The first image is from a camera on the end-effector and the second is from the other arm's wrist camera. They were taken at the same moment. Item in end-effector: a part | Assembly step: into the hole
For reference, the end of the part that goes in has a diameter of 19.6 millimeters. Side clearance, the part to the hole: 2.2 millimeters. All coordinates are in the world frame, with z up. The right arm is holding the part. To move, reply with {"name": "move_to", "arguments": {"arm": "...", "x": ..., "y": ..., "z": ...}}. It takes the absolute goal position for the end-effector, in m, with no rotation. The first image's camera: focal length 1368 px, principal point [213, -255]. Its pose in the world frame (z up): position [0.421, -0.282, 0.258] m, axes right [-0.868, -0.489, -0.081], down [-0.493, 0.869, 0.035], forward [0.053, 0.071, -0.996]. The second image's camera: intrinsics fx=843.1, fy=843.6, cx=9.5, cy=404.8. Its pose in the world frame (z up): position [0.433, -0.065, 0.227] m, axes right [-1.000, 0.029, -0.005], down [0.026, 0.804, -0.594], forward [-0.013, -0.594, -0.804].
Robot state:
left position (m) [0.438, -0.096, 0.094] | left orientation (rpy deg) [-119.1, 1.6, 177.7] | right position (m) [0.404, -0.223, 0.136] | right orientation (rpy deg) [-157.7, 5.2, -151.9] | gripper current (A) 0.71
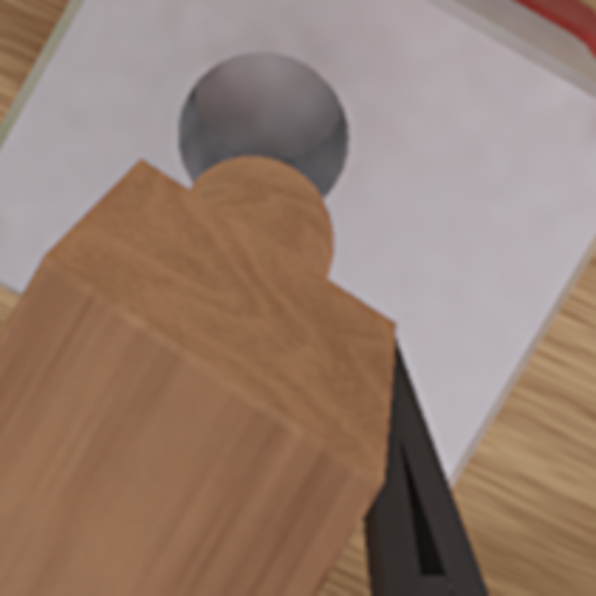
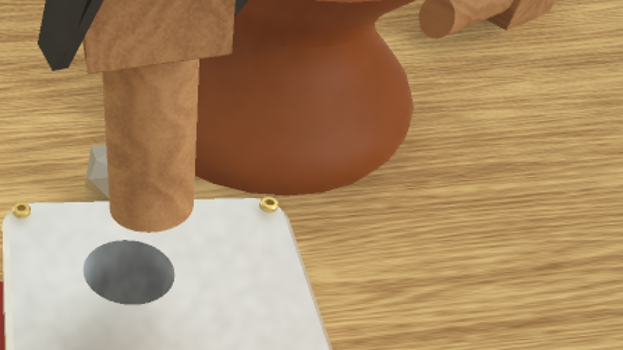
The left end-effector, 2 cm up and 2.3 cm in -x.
{"name": "move_to", "arguments": {"arm": "left", "x": 0.415, "y": -0.096, "z": 0.114}}

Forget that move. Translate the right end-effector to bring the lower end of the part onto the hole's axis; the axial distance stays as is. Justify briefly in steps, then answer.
Now at [0.404, -0.223, 0.136]
Move by [0.002, -0.004, 0.000]
x: 0.404 + 0.002 = 0.406
y: -0.223 - 0.004 = -0.227
z: 0.136 + 0.000 = 0.136
Answer: {"name": "move_to", "arguments": {"arm": "right", "x": 0.406, "y": -0.227, "z": 0.136}}

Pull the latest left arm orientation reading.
[-119.1, 1.6, 177.7]
